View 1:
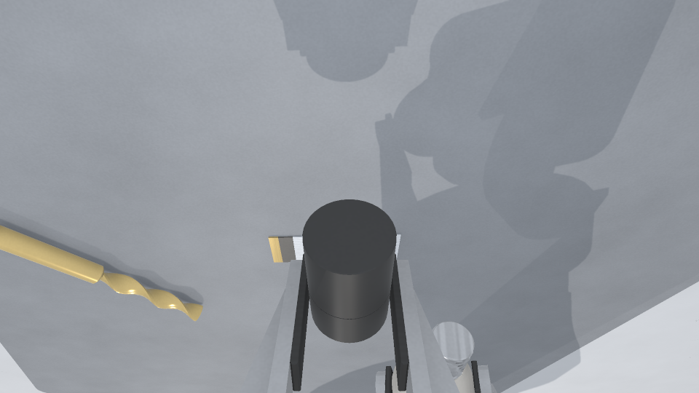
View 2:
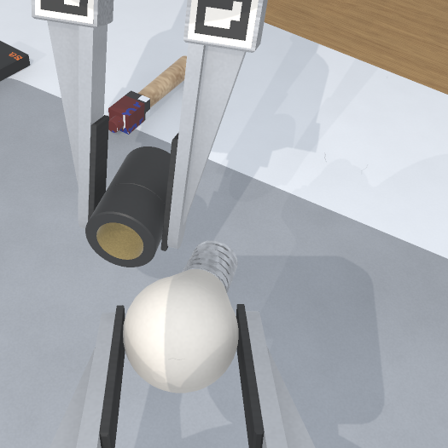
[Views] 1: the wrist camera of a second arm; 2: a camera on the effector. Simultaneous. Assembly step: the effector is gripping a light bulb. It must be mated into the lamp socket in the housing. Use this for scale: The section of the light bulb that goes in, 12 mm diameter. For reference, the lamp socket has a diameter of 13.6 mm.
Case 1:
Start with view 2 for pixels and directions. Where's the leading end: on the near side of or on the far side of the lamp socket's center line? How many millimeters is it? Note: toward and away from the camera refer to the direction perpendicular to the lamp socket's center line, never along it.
13.4 mm to the near side
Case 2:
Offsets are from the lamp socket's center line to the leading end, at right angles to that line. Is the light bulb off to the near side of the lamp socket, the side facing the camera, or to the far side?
near
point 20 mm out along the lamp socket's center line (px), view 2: [93, 294]
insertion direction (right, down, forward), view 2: [0.25, -0.65, 0.72]
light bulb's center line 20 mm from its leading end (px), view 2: [190, 311]
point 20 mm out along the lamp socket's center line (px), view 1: [349, 340]
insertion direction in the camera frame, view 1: [0.00, -0.66, -0.75]
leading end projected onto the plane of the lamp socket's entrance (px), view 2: [220, 244]
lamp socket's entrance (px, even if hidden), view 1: [349, 307]
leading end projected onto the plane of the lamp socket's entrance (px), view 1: [456, 330]
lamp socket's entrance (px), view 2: [119, 241]
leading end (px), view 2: [216, 258]
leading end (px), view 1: [453, 339]
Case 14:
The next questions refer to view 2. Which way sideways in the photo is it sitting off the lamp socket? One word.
right
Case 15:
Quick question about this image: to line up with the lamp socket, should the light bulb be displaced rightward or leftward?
It should be displaced leftward.
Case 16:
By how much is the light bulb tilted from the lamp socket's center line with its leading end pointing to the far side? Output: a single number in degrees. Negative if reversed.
3.3
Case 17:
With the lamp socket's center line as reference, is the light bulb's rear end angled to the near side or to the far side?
near side
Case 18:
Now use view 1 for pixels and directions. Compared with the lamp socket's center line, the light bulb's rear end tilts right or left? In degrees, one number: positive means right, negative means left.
-3.5
